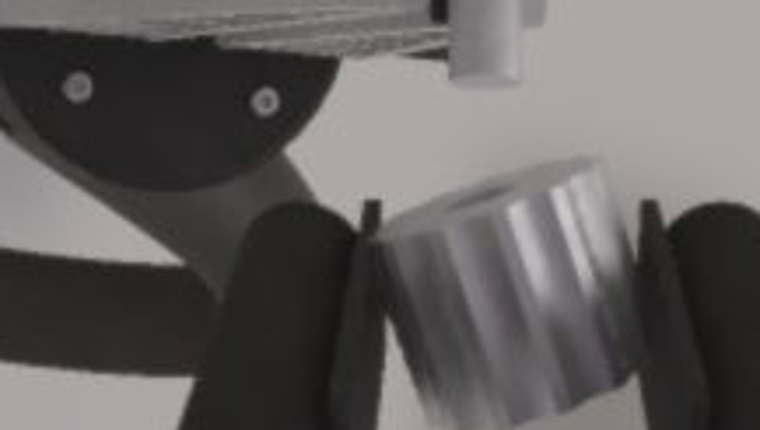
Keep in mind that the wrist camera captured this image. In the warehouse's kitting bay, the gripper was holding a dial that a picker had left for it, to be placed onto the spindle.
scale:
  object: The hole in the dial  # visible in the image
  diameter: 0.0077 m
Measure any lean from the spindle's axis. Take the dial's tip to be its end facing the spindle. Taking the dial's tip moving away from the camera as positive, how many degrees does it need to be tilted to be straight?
14°
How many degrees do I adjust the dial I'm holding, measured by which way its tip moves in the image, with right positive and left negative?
19°
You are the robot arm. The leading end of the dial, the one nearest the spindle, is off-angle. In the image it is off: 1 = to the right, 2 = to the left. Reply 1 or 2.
2
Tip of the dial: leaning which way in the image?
Left
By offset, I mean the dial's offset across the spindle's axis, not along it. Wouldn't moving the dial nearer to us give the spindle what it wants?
No
